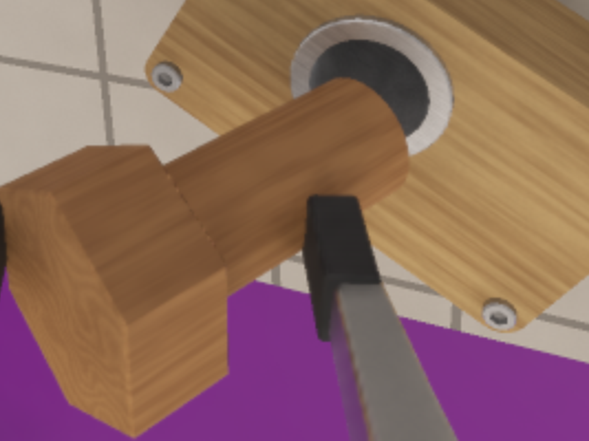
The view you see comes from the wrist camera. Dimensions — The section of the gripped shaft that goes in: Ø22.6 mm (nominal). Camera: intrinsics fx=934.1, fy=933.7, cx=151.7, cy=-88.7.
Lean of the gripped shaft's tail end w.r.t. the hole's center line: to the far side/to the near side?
Far side
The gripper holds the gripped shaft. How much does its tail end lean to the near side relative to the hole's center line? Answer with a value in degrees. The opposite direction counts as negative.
-8
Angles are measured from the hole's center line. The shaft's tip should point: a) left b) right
a
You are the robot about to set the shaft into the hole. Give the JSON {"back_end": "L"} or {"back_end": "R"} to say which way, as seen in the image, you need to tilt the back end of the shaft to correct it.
{"back_end": "R"}
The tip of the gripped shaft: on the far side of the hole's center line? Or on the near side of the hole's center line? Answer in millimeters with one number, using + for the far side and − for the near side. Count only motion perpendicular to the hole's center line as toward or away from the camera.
3.7
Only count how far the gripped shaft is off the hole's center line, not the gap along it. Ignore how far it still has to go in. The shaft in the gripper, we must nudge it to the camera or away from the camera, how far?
To the camera, 3.7 mm.
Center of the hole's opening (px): [367, 92]
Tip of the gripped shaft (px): [360, 135]
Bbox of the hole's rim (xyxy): [309, 39, 429, 143]
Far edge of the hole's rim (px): [351, 138]
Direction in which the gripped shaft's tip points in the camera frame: [0.80, -0.26, 0.54]
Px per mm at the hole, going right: 5.5
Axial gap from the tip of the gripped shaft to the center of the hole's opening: 8.6 mm
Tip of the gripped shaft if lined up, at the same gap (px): [358, 117]
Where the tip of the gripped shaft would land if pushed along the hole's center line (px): [369, 110]
